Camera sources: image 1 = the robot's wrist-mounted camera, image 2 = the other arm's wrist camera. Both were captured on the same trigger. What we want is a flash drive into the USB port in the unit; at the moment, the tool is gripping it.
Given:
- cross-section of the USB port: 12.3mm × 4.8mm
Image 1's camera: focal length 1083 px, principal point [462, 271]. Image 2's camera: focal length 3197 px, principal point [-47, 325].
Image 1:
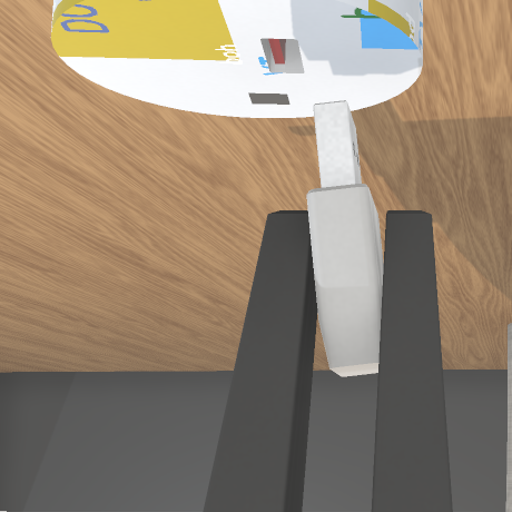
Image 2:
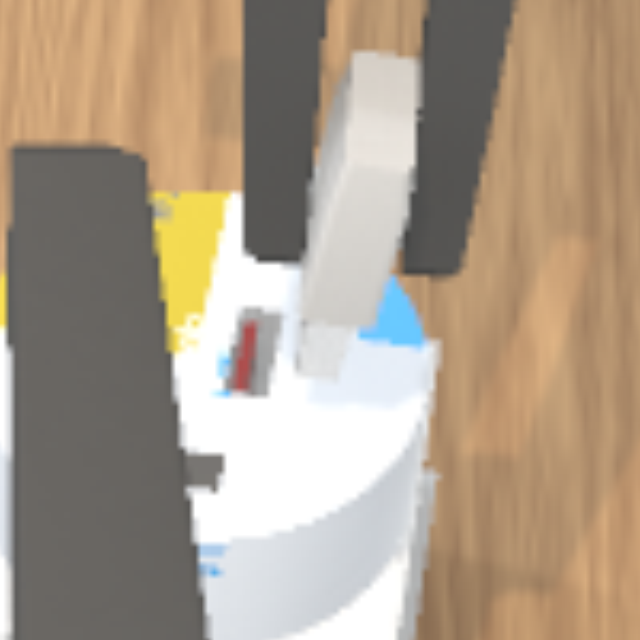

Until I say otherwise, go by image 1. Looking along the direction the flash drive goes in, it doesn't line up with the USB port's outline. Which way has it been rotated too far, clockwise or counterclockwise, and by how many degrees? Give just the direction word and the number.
counterclockwise 4
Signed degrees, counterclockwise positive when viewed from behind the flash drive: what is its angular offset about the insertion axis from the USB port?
+4
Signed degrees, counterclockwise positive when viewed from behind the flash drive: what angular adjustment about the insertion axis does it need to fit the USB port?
-4
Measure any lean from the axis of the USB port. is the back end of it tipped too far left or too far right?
right
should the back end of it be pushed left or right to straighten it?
left
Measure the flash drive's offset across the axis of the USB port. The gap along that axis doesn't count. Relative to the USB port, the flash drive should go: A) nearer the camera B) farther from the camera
A
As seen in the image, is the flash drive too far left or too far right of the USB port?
Too far right
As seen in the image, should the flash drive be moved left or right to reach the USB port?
Left
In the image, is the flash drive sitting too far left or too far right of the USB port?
Right
